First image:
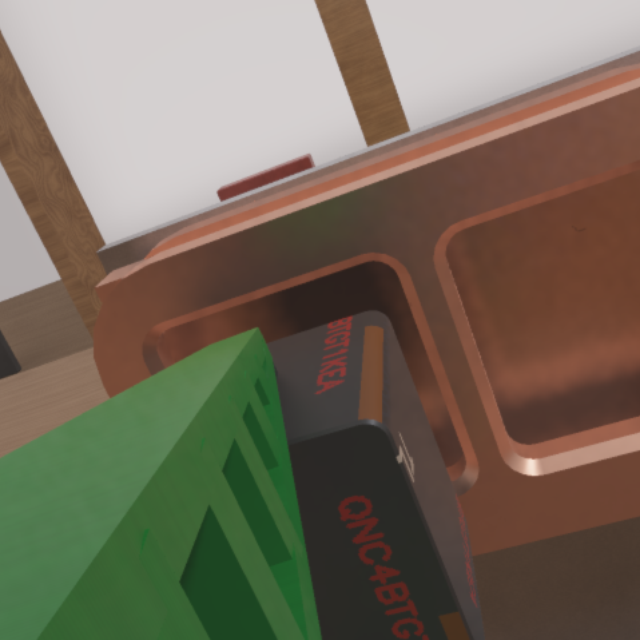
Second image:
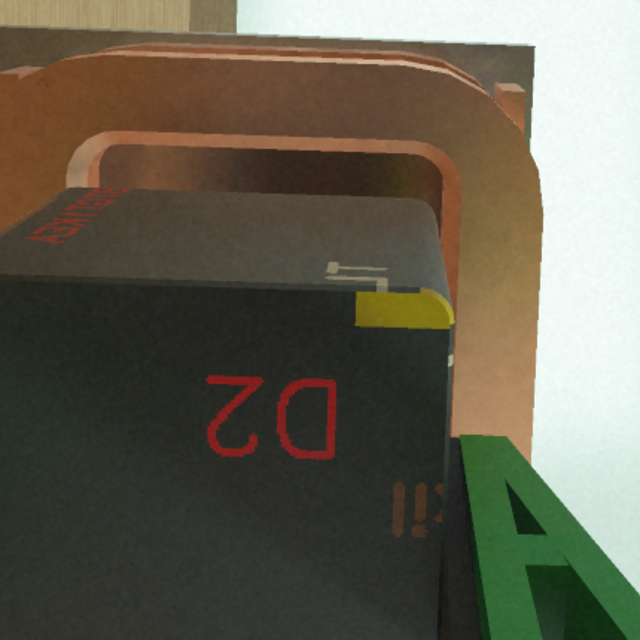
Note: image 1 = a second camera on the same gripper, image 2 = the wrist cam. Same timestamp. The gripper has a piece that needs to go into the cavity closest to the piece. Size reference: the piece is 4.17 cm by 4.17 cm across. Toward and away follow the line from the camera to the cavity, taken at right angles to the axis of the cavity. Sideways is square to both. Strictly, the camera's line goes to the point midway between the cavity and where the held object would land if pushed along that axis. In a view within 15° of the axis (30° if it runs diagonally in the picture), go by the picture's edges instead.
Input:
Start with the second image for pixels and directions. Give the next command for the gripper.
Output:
It's lined up and straight, so push it straight in.
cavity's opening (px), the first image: [311, 412]
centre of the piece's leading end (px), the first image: [303, 461]
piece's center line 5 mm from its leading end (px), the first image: [299, 480]
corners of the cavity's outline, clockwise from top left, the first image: [145, 339], [390, 257], [473, 483], [245, 542]
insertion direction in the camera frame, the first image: [0.10, -0.34, 0.93]
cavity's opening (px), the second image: [261, 328]
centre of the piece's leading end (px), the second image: [241, 377]
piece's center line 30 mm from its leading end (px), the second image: [182, 533]
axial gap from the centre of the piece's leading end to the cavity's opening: 14.9 mm
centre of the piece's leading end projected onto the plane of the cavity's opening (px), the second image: [259, 328]
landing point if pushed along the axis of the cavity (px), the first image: [312, 413]
